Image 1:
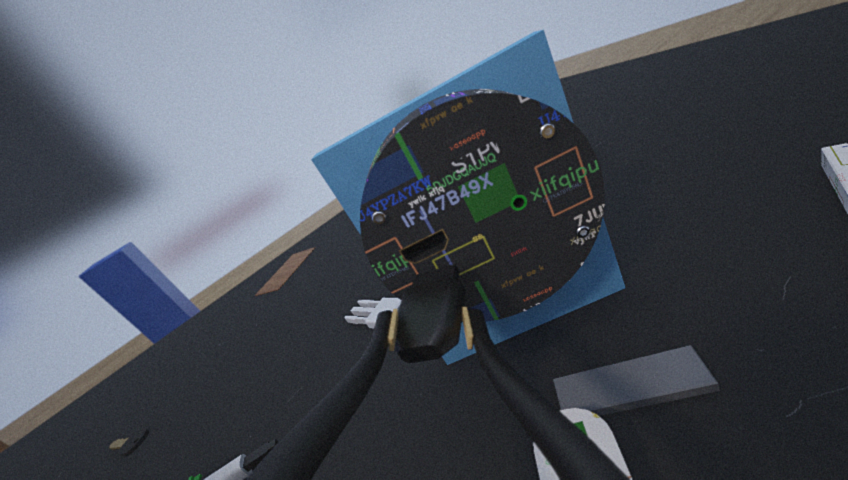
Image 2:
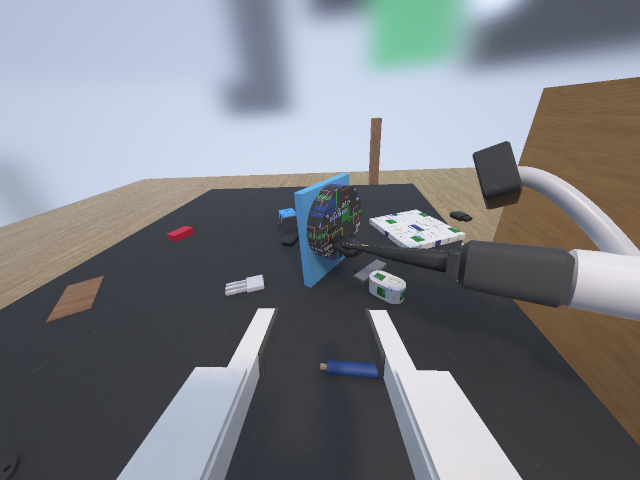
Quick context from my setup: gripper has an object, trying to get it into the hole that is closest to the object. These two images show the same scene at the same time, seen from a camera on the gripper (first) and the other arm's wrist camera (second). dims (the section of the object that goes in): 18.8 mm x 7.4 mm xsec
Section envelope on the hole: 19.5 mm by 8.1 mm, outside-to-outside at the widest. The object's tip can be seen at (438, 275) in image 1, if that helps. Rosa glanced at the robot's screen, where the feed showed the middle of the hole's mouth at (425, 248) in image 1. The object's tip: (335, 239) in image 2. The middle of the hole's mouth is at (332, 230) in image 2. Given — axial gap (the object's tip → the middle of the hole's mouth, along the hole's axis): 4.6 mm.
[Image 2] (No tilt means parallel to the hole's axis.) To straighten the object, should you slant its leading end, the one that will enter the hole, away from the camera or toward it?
toward
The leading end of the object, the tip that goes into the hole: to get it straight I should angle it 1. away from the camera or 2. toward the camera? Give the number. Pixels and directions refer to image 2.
2
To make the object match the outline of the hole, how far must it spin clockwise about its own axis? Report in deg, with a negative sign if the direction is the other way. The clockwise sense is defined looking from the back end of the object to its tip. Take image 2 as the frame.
-1
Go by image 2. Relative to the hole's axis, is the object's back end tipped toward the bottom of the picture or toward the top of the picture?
Down
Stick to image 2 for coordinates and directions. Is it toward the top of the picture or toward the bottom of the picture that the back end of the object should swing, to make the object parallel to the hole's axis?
Up
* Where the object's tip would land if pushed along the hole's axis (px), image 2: (332, 238)
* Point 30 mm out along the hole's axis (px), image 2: (353, 235)
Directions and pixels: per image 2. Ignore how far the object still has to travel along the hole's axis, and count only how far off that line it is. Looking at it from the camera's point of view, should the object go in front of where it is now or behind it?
front
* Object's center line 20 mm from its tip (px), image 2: (345, 245)
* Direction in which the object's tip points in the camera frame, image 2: [-0.58, -0.39, 0.71]
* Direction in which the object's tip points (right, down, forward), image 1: [0.19, -0.57, 0.80]
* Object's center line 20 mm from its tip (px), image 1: (430, 310)
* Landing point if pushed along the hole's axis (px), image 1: (437, 269)
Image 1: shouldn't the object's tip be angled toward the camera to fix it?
no
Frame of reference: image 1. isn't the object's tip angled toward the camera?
yes
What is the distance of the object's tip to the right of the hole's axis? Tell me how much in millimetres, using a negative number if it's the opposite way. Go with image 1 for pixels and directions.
3.4
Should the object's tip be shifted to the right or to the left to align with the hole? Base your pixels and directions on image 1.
Left
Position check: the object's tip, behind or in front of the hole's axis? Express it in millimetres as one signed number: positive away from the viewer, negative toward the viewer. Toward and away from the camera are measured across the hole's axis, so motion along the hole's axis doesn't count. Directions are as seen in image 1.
11.3
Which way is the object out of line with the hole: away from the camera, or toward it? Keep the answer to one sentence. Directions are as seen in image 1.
It is out of line away from the camera.
